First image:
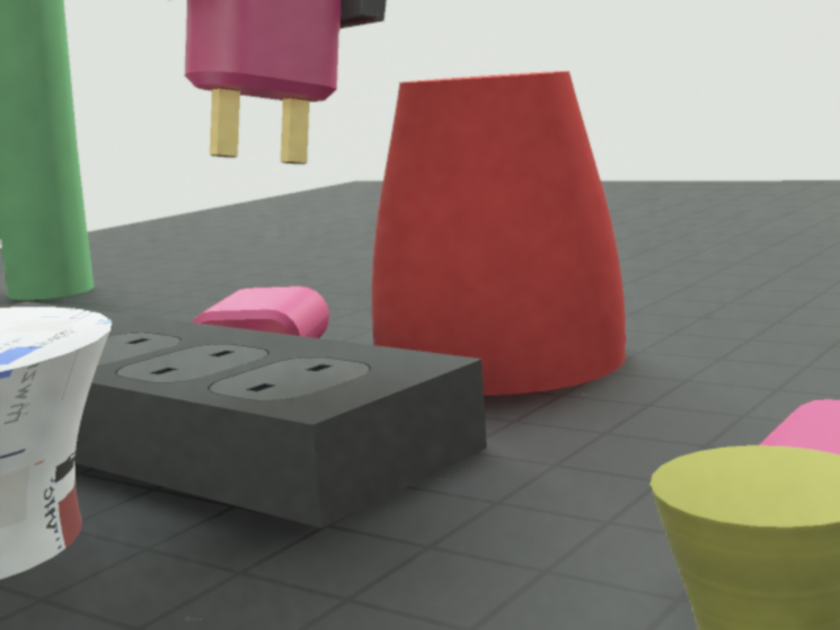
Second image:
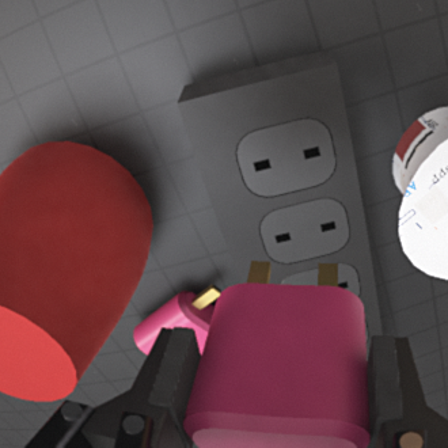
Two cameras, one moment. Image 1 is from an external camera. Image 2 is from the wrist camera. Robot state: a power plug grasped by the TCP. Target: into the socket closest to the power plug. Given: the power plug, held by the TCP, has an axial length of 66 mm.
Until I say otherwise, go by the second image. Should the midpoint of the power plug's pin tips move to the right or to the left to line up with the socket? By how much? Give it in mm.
right, 5.2 mm
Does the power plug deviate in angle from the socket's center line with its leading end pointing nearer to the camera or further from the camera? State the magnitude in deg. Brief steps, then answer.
If it were straight, the power plug would be seen about 40° from end-on
It's seen about 42° from end-on
Its tail end leans 42 - 40 = 2° further from the camera, so its leading end points nearer to the camera
Final answer: nearer, 2°
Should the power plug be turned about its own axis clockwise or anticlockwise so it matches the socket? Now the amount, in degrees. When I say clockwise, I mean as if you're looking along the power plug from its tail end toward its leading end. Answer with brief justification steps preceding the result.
Across its leading end, its midline runs from (252, 264) to (337, 266)
Matched to the socket, that would run from (253, 270) to (337, 260)
So it's rolled about 11° clockwise
Final answer: anticlockwise, 11°
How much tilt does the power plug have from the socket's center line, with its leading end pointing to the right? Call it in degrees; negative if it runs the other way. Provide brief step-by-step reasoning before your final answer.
Leading end at (294, 265)
50 mm back along its center line: (280, 394)
If it were straight, that would be at (317, 388)
The difference has a component of 37.8 px to the left
At about 4.05 px/mm, that's 37.8 / 4.05 = 9.3 mm
Its tail end leans asin(9.3 / 50) = 11° that way, so its leading end points to the right
Final answer: 11
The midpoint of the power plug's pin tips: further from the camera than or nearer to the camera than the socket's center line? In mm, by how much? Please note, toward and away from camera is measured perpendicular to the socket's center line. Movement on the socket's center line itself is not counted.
further, 10.6 mm
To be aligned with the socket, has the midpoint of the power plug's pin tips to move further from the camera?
no
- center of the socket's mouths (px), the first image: (290, 377)
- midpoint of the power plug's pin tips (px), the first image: (259, 160)
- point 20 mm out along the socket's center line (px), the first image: (283, 304)
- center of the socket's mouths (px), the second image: (287, 159)
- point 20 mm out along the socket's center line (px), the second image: (292, 181)
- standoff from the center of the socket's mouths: 57.7 mm
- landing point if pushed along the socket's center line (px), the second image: (279, 182)
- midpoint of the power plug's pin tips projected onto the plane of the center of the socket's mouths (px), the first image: (278, 368)
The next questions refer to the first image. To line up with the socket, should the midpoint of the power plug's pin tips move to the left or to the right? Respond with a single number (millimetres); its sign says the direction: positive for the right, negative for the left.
2.9
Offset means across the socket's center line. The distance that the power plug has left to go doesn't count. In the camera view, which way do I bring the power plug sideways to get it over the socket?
To the right
